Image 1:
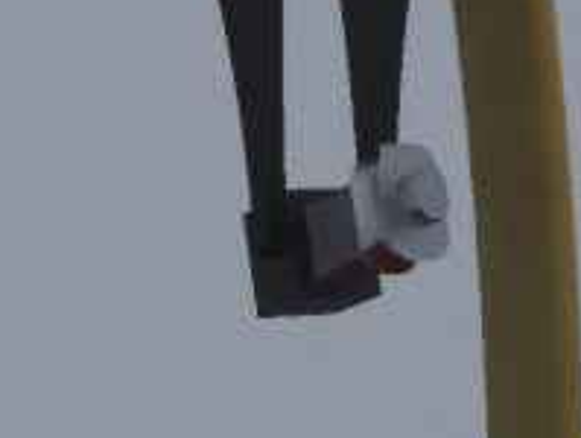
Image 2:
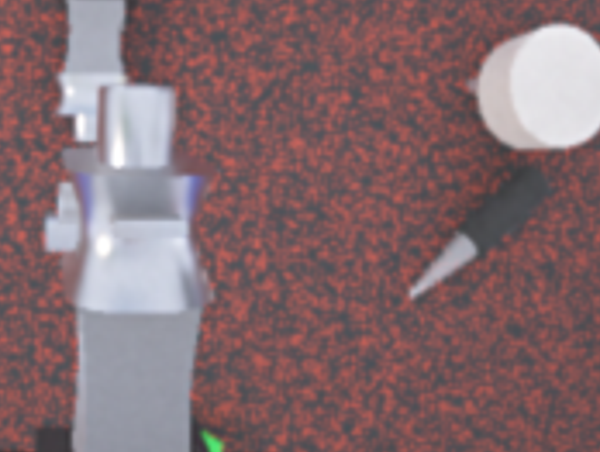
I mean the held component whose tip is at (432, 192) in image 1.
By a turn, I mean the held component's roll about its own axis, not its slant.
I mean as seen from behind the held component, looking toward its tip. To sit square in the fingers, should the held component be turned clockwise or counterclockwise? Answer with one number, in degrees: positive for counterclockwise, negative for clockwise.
9
